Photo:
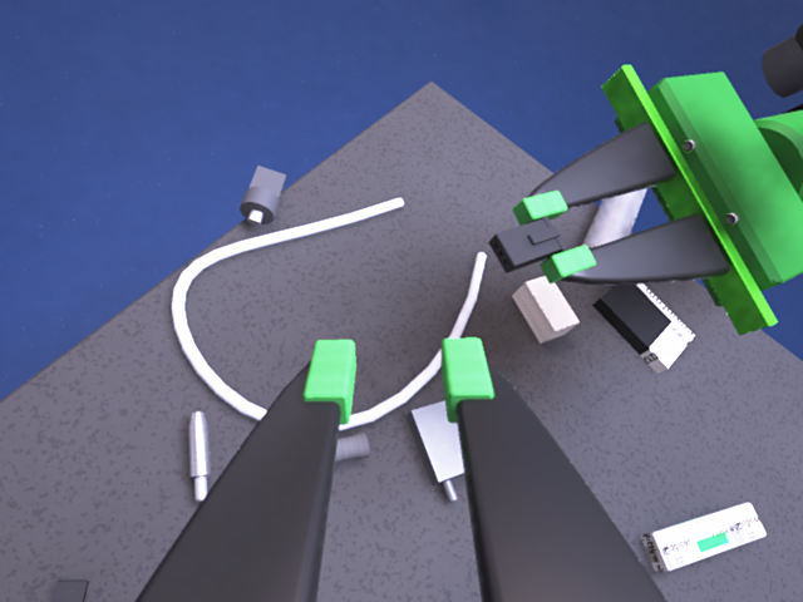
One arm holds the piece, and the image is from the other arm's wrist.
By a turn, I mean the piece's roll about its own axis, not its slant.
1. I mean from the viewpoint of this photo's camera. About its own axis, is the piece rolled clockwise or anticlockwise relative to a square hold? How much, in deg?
anticlockwise, 4°
